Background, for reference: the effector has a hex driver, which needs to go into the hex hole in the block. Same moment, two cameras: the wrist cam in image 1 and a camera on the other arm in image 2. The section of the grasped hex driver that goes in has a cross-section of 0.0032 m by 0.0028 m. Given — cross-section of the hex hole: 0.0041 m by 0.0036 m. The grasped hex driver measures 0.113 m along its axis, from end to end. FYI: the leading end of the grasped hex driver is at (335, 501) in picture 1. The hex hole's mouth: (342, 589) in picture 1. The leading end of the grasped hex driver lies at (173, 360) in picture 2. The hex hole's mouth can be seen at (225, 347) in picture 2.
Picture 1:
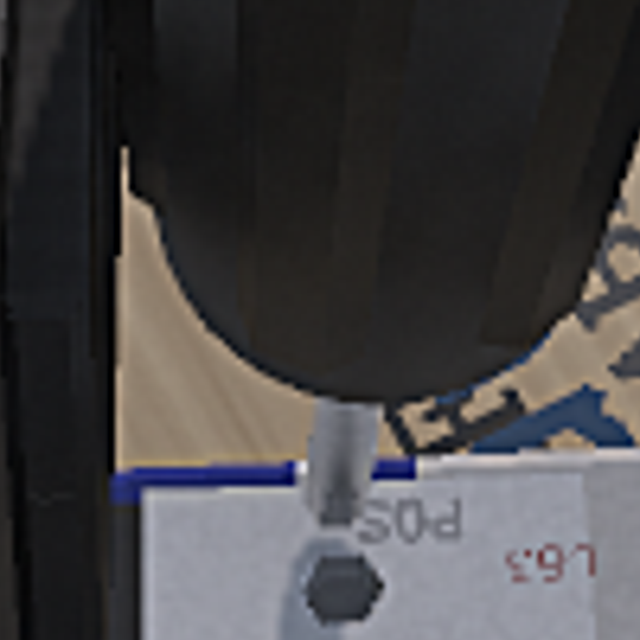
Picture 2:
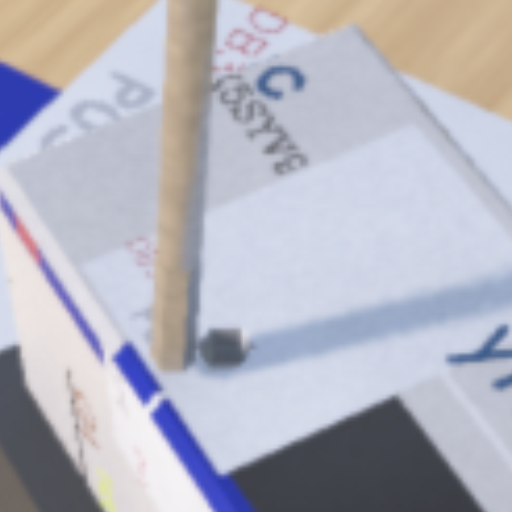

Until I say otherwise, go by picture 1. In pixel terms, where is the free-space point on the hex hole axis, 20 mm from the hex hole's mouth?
(335, 452)

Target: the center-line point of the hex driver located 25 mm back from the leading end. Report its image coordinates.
(349, 392)

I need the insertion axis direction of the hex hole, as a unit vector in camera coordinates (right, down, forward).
[0.05, 0.47, 0.88]

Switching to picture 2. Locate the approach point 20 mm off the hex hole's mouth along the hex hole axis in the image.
(207, 153)

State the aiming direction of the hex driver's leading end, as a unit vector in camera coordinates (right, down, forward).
[-0.06, 0.77, 0.63]

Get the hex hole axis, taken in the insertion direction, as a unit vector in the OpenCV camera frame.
[0.05, 0.71, 0.71]

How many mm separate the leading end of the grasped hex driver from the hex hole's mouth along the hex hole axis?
1 mm

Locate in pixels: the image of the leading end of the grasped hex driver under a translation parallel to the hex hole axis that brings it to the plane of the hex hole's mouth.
(174, 371)

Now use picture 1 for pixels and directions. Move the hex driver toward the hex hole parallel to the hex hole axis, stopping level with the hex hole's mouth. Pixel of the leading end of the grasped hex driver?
(335, 509)

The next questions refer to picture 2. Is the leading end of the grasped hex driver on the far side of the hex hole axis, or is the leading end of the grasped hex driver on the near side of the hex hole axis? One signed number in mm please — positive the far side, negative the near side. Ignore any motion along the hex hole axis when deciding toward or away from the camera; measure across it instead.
-2

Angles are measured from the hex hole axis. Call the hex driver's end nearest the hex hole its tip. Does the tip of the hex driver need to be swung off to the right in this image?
Yes.

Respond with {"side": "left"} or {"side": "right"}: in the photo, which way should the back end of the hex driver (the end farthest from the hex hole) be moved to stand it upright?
{"side": "left"}

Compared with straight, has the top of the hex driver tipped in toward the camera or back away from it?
It has tipped 5.3 degrees back away from the camera.

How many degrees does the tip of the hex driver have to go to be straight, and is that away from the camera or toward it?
5.3°, away from the camera

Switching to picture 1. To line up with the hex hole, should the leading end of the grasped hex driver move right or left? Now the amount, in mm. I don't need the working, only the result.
0 mm

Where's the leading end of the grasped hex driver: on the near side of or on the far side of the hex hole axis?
far side

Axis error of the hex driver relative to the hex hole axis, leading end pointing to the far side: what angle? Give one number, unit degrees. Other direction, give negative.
8.4

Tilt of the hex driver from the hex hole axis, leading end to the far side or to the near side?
far side
